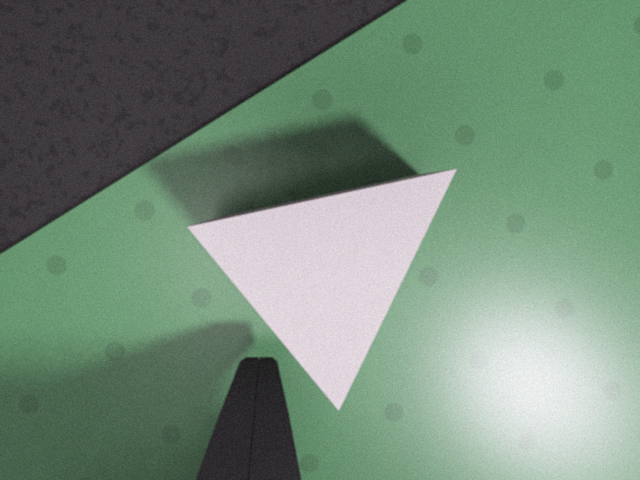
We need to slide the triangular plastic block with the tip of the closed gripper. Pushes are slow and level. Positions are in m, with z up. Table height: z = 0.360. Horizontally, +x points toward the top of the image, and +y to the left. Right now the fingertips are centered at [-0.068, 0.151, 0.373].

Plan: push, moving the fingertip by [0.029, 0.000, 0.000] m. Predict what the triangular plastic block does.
It slides, and turns clockwise by about 20° (seen from above).

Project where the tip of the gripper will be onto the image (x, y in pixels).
[259, 244]
